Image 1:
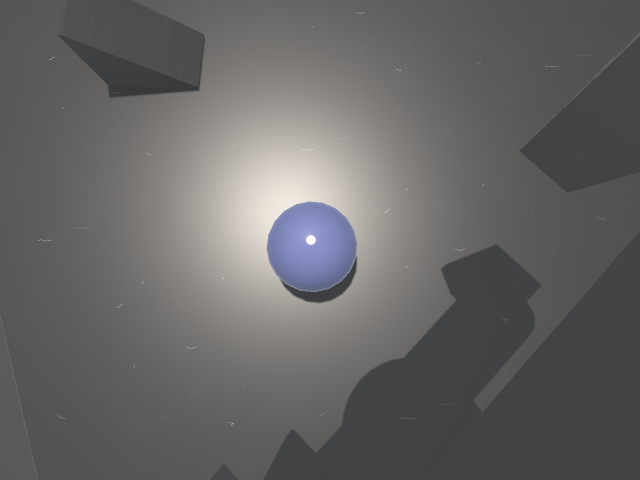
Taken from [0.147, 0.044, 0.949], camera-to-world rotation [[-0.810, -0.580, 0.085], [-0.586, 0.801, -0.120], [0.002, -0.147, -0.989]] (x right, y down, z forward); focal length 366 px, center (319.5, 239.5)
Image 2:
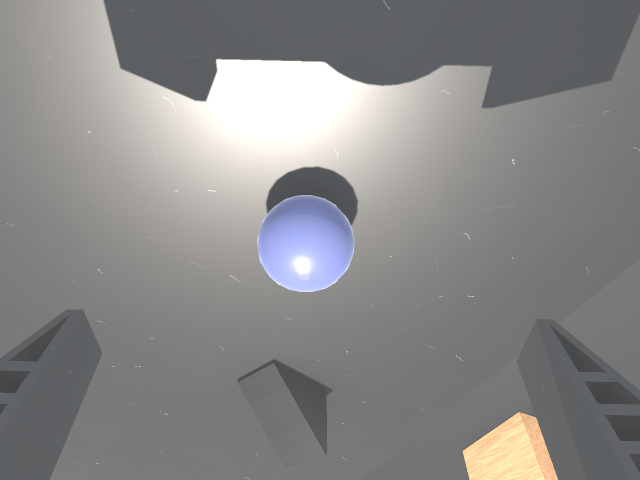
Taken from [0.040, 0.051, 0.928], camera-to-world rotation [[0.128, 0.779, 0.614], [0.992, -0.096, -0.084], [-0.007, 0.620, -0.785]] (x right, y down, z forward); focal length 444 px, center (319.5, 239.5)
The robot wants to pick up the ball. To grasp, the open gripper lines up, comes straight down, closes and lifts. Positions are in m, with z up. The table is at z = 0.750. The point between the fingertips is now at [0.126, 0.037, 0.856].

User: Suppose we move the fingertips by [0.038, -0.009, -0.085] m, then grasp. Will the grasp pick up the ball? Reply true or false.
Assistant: true

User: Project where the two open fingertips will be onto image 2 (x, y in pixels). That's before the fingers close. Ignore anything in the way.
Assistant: [186, 241] and [424, 246]

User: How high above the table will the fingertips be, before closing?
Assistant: 0.021 m

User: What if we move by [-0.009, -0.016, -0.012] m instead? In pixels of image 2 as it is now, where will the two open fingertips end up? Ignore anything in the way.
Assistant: [40, 277] and [453, 286]

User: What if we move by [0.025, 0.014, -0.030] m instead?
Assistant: [200, 307] and [524, 314]

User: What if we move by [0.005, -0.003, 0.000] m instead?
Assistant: [90, 346] and [510, 354]

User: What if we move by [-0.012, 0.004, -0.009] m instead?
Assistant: [100, 270] and [536, 279]

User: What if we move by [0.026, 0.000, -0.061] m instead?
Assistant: [186, 254] and [460, 260]
